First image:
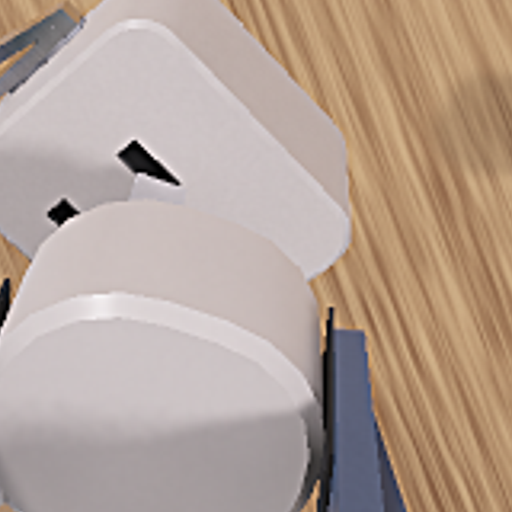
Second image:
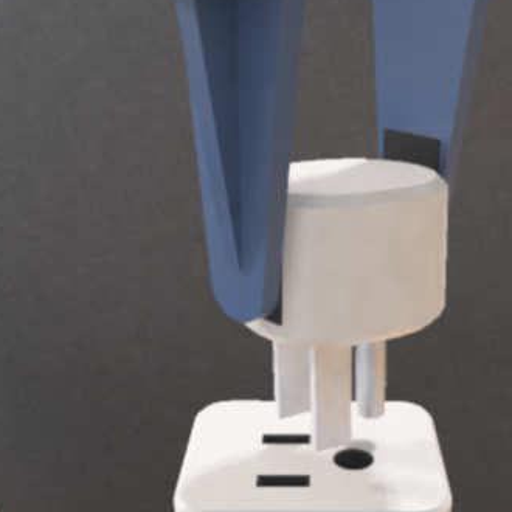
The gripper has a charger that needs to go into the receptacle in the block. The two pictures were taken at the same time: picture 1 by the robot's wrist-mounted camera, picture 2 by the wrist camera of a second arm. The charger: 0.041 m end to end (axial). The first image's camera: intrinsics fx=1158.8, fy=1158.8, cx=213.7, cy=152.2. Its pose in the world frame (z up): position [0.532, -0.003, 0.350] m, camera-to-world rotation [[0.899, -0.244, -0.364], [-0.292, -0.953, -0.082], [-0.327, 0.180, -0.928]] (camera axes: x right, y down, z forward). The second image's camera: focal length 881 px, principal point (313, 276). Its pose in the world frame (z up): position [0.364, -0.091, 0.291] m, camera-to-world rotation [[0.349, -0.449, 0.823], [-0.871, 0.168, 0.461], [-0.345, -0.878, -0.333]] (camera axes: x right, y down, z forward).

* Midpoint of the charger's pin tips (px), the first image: (184, 241)
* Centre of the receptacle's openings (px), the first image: (140, 226)
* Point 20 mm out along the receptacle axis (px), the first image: (116, 313)
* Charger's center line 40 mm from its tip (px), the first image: (146, 443)
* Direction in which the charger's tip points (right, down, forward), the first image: [0.06, -0.39, 0.92]
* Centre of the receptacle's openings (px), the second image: (316, 459)
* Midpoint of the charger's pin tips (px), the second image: (340, 422)
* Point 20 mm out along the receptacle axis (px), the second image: (316, 344)
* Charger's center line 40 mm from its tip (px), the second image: (337, 181)
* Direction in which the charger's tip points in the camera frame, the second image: [0.02, 0.96, 0.29]
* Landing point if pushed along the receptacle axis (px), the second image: (339, 444)
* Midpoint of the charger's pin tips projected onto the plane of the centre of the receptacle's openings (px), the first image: (187, 225)
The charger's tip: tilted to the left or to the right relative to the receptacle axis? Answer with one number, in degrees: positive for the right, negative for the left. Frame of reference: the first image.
0
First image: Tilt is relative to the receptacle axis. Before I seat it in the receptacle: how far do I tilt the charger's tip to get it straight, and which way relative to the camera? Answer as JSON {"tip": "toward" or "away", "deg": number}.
{"tip": "toward", "deg": 2}
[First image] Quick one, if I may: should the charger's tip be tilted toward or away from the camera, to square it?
Toward
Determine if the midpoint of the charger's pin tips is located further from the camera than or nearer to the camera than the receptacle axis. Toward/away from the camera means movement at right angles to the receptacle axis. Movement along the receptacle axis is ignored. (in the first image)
Nearer
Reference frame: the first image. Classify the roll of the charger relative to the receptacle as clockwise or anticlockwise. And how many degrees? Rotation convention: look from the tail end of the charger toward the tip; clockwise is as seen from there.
Anticlockwise, 29°
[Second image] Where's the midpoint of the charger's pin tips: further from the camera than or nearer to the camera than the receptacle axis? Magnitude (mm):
Further, 4.7 mm
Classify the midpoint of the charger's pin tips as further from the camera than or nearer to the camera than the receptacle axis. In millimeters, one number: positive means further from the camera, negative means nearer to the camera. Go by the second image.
4.7
